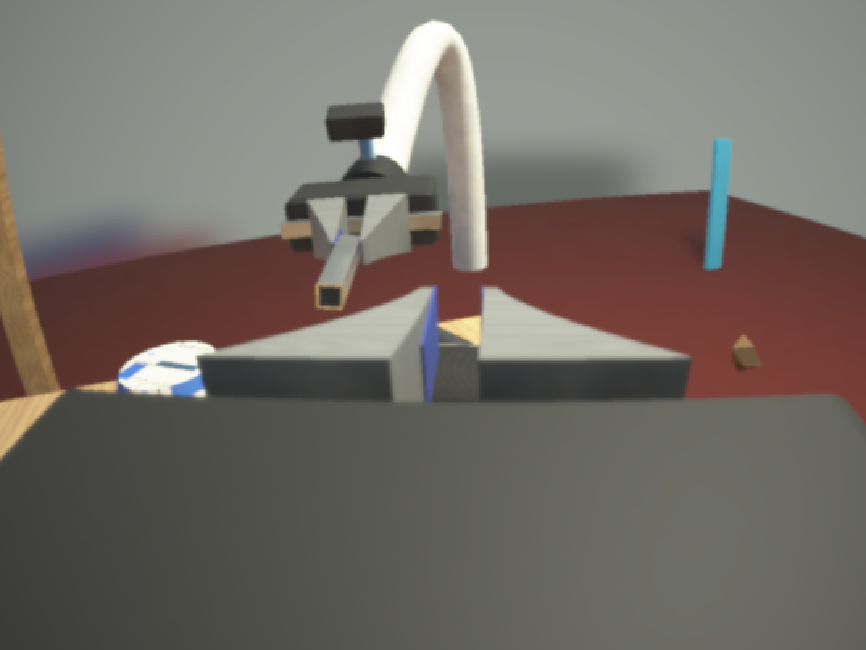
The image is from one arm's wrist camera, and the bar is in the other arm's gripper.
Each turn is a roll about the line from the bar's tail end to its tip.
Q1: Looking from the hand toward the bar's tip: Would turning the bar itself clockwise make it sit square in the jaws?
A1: Yes
